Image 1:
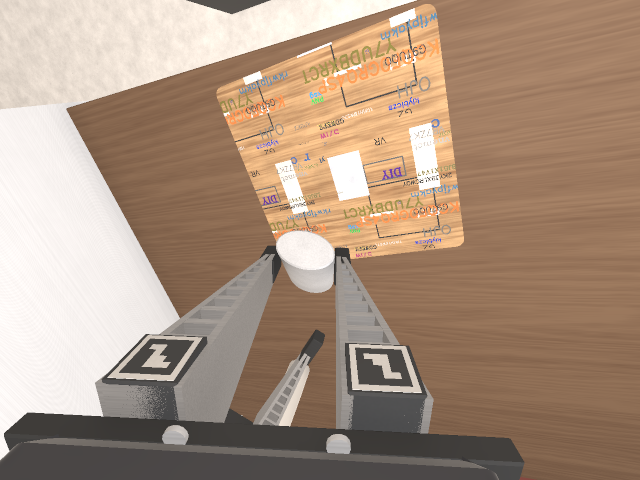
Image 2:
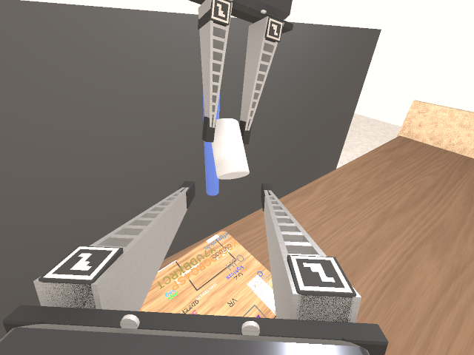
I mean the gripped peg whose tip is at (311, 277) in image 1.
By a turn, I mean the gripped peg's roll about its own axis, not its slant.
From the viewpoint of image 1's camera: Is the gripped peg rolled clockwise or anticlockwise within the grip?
Clockwise
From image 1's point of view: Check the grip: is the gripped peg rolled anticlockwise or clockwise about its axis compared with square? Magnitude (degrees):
Clockwise, 15°
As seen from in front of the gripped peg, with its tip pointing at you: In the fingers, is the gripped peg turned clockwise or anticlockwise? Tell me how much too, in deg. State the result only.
Anticlockwise, 15°
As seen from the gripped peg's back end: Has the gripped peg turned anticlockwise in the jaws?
No
